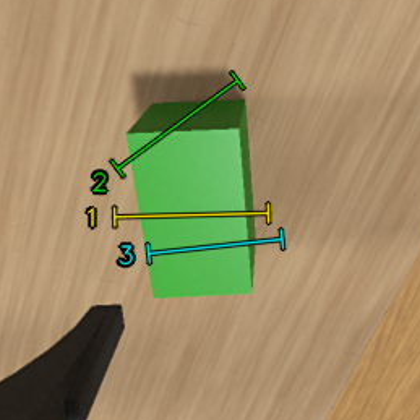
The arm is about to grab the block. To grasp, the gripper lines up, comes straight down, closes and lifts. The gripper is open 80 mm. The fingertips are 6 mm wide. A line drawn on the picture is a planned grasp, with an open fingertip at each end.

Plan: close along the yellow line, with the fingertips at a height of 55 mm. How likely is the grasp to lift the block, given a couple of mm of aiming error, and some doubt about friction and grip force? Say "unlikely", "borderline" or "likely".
likely
